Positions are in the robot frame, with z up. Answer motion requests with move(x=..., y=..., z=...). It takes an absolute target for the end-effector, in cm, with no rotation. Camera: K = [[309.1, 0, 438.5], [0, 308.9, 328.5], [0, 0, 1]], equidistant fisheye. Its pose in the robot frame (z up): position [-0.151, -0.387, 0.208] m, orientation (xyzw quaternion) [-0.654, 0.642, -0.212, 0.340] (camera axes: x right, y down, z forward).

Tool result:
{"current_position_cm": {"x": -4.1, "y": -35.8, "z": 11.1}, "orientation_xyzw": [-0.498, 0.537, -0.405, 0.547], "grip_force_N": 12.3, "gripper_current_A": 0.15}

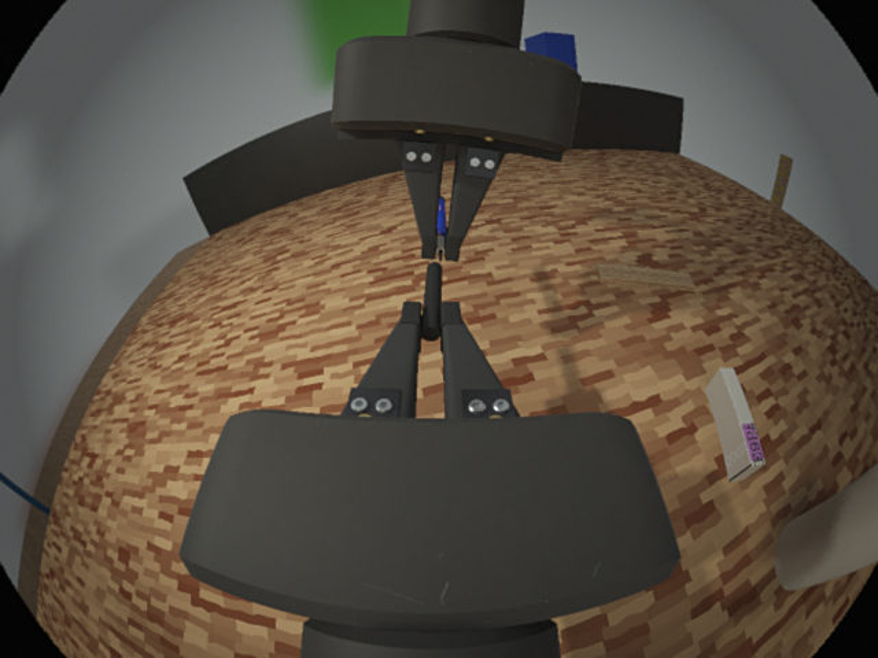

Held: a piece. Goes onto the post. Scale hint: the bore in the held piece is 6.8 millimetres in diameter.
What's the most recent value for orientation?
[-0.498, 0.537, -0.405, 0.547]
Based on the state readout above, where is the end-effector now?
{"x": -4.1, "y": -35.8, "z": 11.1}
